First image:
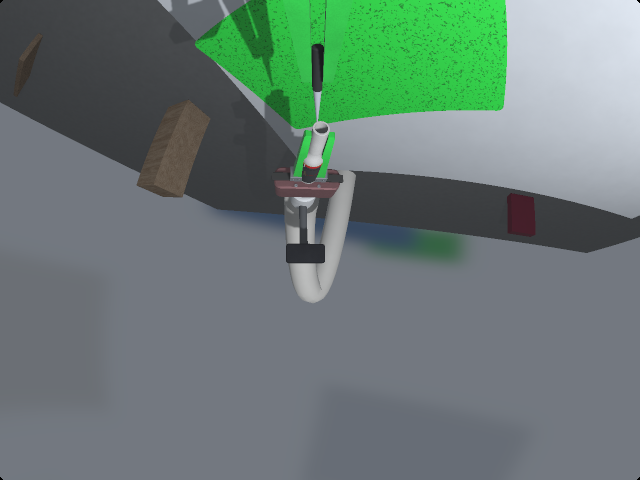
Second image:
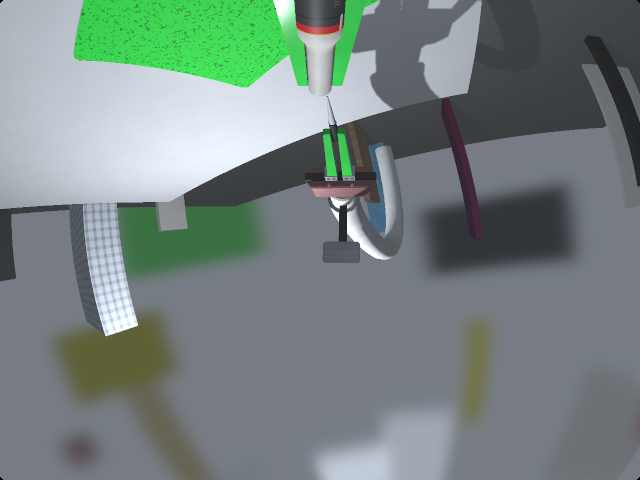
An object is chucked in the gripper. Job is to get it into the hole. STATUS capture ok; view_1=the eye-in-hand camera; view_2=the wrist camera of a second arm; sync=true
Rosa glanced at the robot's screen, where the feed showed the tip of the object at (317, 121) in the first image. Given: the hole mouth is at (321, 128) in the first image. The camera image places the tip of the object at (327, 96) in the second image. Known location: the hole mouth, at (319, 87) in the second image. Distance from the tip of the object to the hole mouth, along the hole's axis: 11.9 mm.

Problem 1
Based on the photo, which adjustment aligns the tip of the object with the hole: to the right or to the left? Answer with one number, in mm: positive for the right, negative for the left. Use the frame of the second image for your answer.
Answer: -5.7

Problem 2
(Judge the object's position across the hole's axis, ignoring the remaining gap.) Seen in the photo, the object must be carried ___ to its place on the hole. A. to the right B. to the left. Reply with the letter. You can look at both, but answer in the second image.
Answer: B

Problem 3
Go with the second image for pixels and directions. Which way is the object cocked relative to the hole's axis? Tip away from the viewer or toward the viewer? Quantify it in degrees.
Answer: toward, 1°

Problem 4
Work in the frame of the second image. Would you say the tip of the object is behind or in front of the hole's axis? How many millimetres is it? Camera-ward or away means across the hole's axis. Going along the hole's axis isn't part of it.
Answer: in front, 0.4 mm

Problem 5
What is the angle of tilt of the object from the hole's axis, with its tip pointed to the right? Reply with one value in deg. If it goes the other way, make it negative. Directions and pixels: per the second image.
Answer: -7

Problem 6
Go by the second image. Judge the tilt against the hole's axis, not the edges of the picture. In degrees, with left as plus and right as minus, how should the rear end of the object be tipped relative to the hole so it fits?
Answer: +7°
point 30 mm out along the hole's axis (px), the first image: (326, 110)
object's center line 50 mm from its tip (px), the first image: (317, 86)
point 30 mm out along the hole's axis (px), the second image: (319, 107)
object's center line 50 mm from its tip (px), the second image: (332, 123)
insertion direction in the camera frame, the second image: [0.00, 0.00, -1.00]
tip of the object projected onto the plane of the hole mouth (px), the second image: (327, 88)
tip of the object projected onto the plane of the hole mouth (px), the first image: (315, 128)

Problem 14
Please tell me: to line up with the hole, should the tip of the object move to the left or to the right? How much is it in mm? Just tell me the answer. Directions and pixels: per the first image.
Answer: right, 5.4 mm

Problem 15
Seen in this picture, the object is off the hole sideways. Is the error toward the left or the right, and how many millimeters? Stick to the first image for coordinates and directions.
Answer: Toward the left, 5.4 mm
